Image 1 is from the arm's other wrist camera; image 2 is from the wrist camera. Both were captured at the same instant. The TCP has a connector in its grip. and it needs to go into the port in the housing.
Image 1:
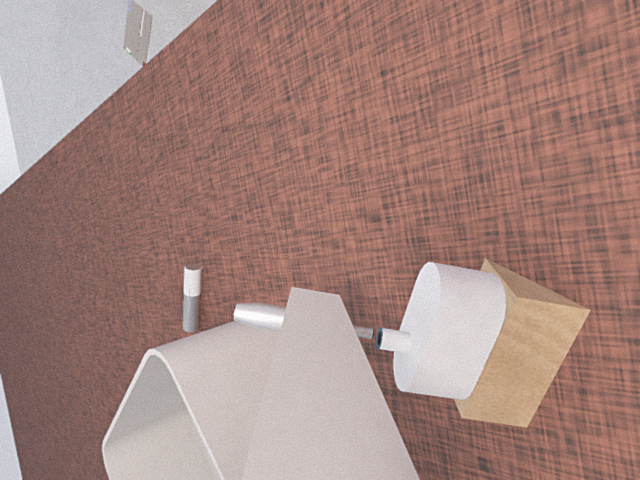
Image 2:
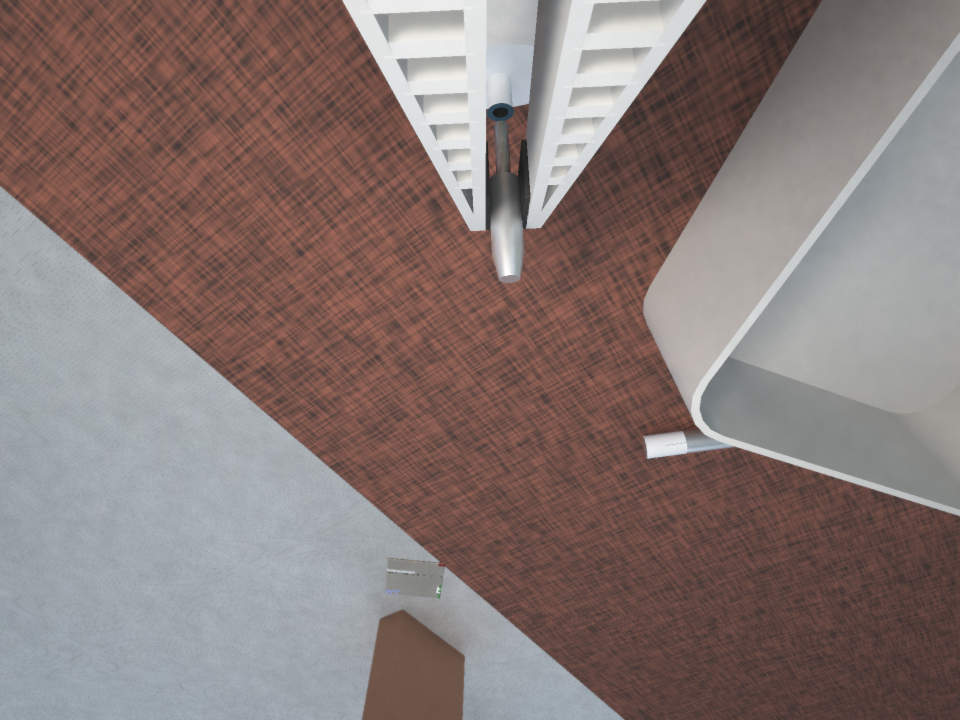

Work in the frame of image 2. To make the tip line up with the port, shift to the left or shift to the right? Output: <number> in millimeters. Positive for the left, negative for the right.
-0.1
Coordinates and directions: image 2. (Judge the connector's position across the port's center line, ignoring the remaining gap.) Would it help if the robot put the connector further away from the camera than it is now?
No
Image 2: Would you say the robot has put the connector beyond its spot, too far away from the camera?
Yes
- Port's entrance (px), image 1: [379, 338]
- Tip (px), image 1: [373, 333]
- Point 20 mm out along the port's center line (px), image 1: [320, 328]
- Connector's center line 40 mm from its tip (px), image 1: [255, 314]
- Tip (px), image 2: [500, 123]
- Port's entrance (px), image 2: [500, 112]
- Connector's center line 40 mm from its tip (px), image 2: [508, 256]
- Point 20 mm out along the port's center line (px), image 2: [504, 177]
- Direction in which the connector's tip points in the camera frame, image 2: [-0.04, -0.97, 0.24]
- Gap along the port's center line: 1.9 mm
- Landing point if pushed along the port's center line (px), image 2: [500, 117]
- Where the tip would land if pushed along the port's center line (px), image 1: [378, 334]
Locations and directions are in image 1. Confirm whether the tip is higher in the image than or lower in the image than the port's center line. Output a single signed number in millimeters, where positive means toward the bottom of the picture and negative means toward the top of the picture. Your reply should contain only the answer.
-1.3
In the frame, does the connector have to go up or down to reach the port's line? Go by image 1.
It has to go down in the frame.
